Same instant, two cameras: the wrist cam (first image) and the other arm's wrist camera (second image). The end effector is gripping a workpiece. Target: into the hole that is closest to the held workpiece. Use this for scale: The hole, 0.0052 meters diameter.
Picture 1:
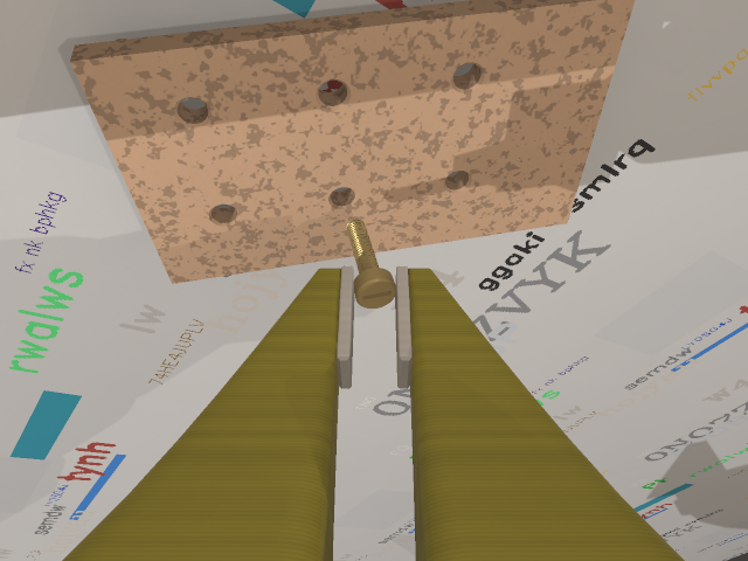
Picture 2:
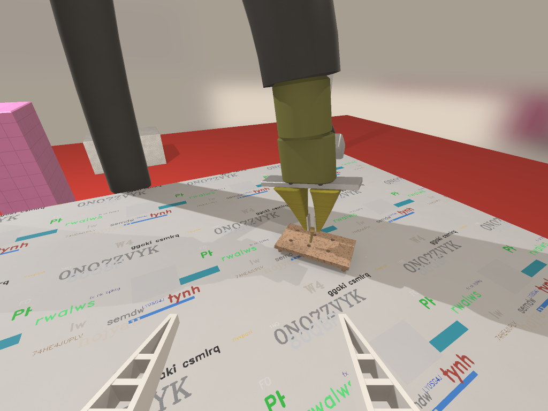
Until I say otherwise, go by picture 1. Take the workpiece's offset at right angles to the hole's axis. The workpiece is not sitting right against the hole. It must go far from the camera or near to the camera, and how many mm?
Near to the camera, by 1.8 mm.
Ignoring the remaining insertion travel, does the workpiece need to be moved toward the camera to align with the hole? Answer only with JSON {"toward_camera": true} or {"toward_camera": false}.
{"toward_camera": true}
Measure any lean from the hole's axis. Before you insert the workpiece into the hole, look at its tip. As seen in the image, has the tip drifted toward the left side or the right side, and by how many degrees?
The left side, 2.8 degrees
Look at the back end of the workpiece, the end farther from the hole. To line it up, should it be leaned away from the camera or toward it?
Away
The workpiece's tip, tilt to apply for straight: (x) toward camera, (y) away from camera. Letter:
x
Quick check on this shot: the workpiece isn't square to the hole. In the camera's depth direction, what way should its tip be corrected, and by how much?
Toward the camera, 5.6°
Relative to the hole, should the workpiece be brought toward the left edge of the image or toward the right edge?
It should be brought toward the left edge.
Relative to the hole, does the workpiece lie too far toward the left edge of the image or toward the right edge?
It lies too far toward the right edge.
